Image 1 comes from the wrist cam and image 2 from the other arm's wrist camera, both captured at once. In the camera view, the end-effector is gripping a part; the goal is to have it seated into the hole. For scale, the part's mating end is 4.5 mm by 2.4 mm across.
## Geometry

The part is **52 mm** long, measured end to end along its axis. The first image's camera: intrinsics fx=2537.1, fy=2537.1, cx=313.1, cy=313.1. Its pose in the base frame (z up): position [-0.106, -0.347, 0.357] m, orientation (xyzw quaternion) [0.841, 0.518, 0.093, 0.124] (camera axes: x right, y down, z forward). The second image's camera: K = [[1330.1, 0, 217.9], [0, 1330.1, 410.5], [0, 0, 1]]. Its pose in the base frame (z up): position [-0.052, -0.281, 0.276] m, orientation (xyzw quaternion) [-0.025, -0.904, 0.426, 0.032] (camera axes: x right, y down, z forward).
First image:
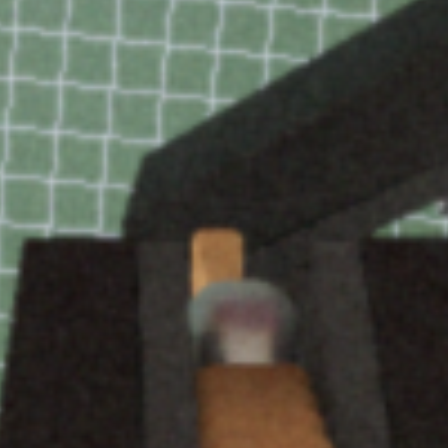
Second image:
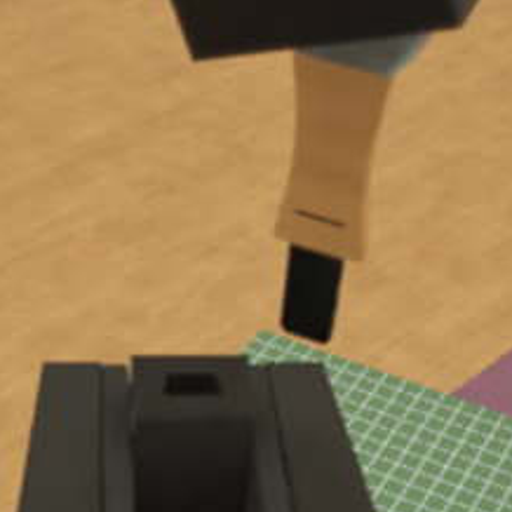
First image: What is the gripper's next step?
Twist the part 28° anticlockwise, as seen from its tail end. Move the part 0.0056 m to the right and 0.0087 m away from the viewer. Then push it straight in.
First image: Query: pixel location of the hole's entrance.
(333, 356)
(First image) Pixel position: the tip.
(208, 258)
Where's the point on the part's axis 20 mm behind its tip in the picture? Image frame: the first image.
(228, 347)
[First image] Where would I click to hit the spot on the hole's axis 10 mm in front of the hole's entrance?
(351, 403)
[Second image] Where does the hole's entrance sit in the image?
(192, 382)
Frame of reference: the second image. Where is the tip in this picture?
(308, 332)
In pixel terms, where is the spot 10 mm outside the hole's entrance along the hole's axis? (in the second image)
(198, 285)
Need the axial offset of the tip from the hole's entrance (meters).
0.0020 m
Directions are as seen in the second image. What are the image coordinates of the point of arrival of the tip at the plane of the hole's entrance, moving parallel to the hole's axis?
(305, 351)
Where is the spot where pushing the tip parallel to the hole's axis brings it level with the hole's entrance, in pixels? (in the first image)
(206, 250)
